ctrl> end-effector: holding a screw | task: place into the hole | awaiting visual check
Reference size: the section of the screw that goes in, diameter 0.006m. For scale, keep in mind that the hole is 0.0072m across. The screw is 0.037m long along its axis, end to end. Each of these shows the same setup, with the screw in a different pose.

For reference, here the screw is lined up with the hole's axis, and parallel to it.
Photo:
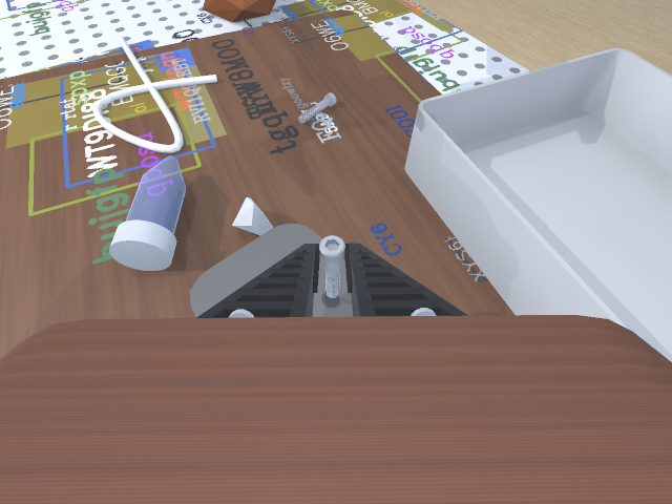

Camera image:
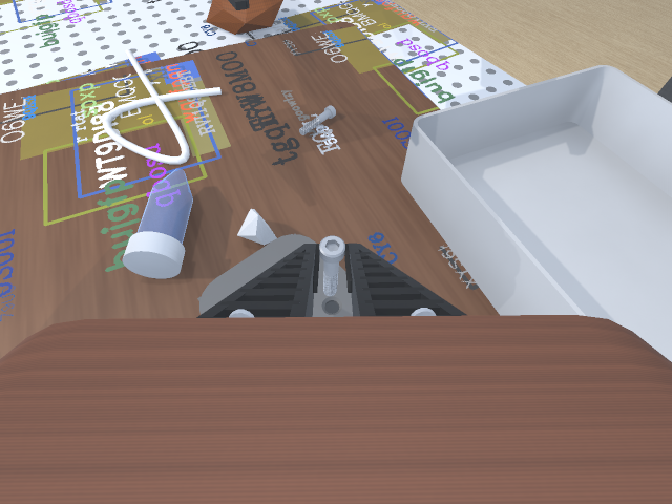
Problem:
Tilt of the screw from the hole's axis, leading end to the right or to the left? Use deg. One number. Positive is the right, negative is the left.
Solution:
-2

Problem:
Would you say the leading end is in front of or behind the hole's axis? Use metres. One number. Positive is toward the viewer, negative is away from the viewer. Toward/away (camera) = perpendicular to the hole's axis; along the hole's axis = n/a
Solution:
+0.0013

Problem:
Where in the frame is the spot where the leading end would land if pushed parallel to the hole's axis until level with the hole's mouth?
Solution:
(330, 308)

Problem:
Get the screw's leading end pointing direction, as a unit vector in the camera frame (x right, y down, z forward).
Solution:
[-0.04, 0.53, 0.85]

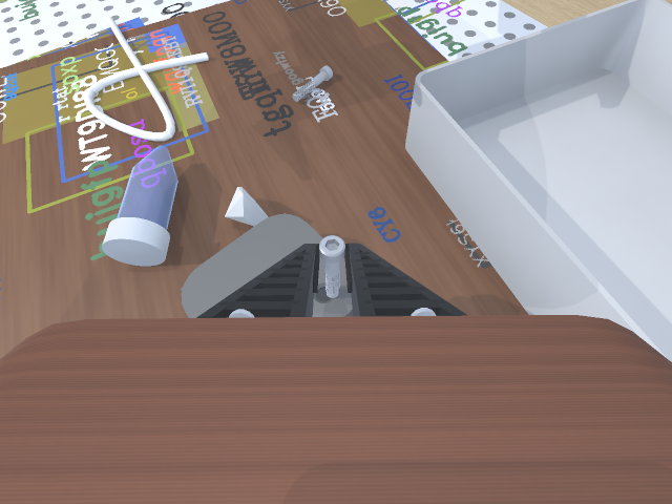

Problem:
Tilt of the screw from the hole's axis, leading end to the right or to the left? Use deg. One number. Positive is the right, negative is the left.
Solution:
-4

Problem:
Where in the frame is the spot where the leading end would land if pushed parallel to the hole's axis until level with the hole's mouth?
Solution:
(332, 292)

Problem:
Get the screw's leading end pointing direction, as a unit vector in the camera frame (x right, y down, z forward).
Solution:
[0.00, 0.55, 0.83]
